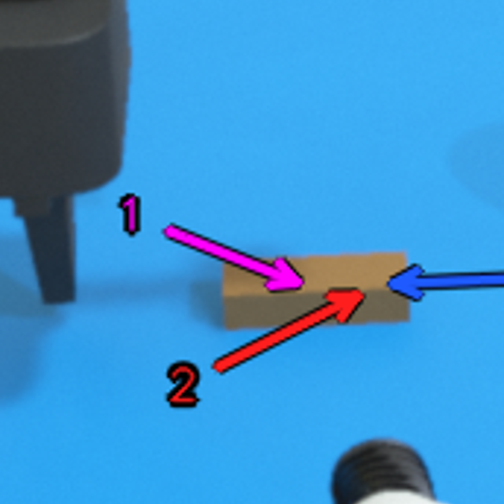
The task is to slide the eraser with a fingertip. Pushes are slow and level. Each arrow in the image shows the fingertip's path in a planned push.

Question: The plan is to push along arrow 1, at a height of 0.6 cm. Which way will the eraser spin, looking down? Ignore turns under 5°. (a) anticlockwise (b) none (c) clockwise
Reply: a
